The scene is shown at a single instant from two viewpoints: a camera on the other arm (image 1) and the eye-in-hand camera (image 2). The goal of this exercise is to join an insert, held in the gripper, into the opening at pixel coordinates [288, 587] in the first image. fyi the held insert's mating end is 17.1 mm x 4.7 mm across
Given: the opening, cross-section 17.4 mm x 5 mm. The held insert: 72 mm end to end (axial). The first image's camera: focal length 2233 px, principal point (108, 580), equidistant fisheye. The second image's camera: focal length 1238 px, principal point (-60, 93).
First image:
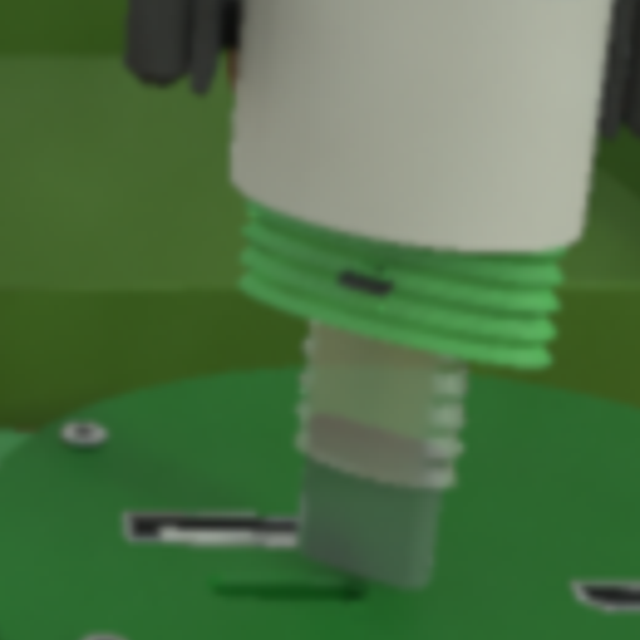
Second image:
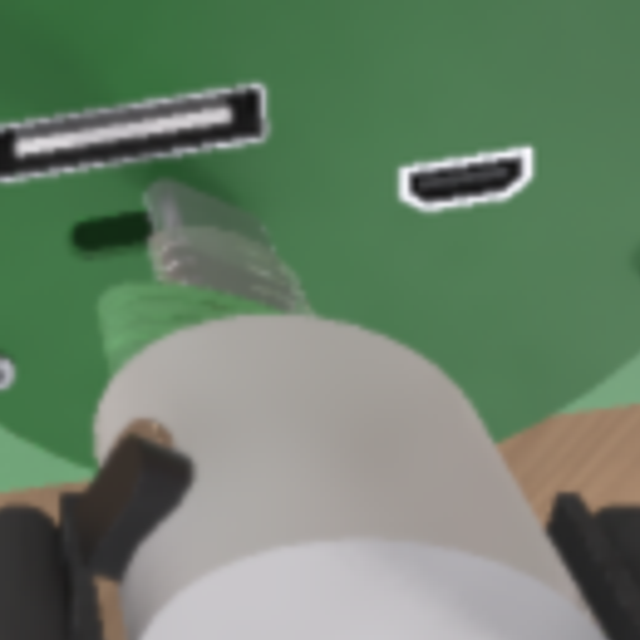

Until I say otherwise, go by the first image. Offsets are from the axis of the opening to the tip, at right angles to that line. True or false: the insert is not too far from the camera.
False
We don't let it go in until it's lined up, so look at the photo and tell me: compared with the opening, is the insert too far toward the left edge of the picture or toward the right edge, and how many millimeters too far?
Toward the right edge, 8.2 mm
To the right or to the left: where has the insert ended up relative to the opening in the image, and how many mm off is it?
To the right, 8.2 mm
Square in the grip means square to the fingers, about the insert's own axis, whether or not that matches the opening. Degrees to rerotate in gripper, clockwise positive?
-25.1°
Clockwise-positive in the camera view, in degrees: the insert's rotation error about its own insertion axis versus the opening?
35.6°
